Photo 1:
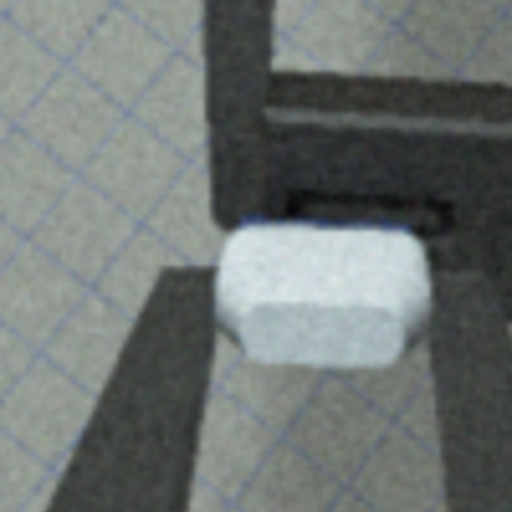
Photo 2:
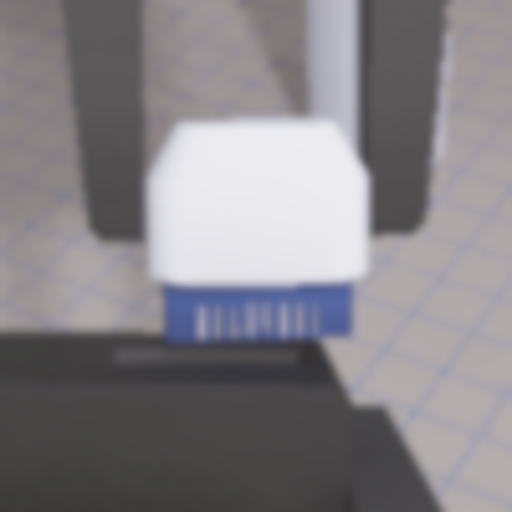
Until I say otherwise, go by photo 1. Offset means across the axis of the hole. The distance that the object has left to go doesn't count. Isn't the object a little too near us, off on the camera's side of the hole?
No
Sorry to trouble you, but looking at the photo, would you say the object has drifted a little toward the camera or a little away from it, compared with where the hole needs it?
away
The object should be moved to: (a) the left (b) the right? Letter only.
b
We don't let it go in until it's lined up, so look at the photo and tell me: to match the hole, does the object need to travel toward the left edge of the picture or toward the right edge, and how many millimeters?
Toward the right edge, 6 mm
